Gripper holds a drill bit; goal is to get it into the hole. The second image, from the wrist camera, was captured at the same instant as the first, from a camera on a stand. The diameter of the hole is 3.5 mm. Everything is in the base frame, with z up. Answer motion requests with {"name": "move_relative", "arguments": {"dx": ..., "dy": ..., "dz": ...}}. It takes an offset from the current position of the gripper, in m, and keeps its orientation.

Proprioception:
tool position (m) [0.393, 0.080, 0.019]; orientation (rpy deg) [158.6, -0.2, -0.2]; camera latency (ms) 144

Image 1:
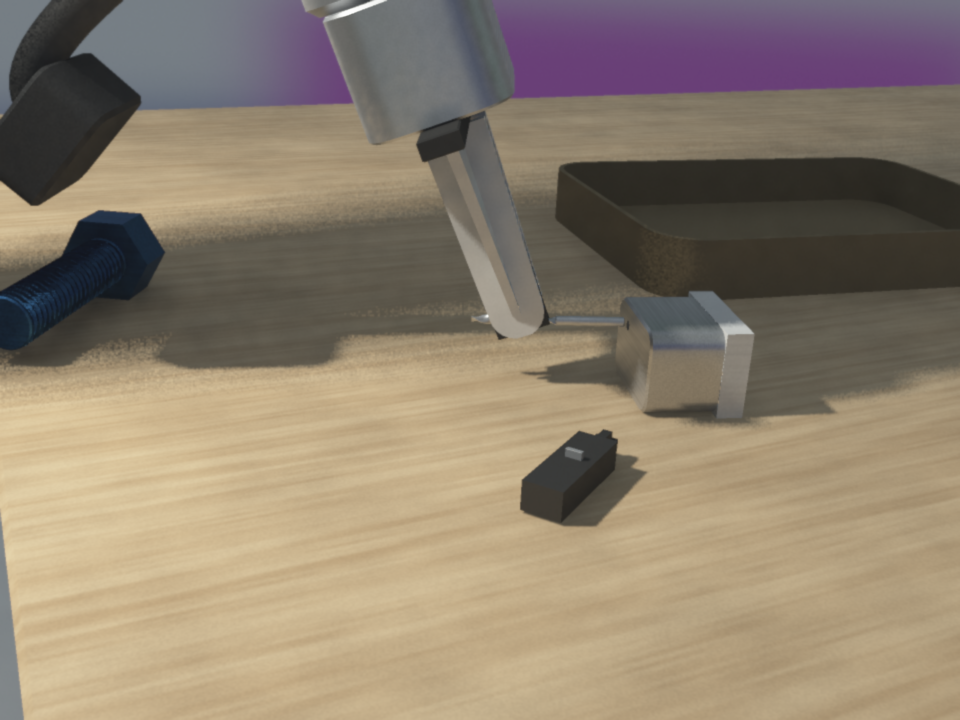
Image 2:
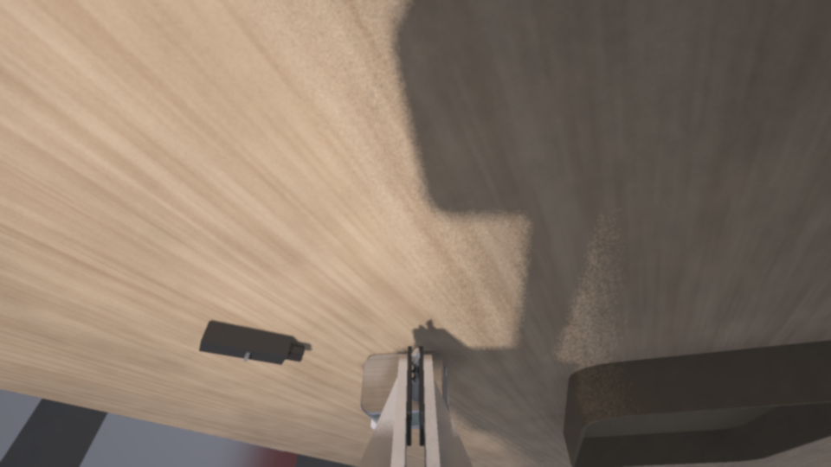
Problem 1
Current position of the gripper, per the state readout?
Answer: [0.393, 0.080, 0.019]

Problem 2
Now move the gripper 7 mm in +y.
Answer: {"name": "move_relative", "arguments": {"dx": 0.000, "dy": 0.007, "dz": 0.000}}
